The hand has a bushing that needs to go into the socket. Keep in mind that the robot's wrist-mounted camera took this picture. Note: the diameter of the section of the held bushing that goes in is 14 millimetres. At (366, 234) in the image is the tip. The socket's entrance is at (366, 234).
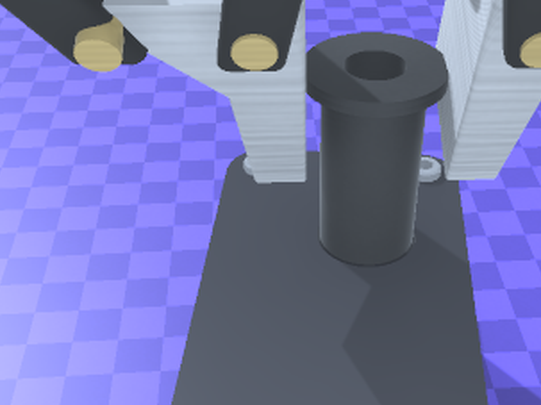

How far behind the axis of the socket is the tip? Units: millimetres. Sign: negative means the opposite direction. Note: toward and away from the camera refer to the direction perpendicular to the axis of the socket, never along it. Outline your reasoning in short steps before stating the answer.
Tip at (366, 234), socket at (366, 234)
Gap along the axis ≈ 0.2 mm
Pushed straight in, it lands at (366, 234)
Its miss has a component of 0.1 px toward the viewer
Scale that way ≈ 4.18 px/mm
Offset = 0.1 / 4.18 = 0.0 mm
=> 0.0

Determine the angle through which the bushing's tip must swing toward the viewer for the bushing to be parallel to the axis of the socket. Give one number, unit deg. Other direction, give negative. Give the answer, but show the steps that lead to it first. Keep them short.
If it were straight, the bushing would be seen about 51° from end-on
It's seen about 51° from end-on
Its back end leans 51 - 51 = 0°
=> 0
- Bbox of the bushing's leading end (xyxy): [319, 206, 412, 264]
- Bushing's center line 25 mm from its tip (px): (374, 83)
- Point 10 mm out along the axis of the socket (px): (369, 180)
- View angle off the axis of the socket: 51 degrees
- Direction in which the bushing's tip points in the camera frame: [0.00, 0.74, 0.67]
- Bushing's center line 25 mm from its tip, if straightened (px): (374, 84)
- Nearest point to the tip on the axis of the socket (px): (366, 234)
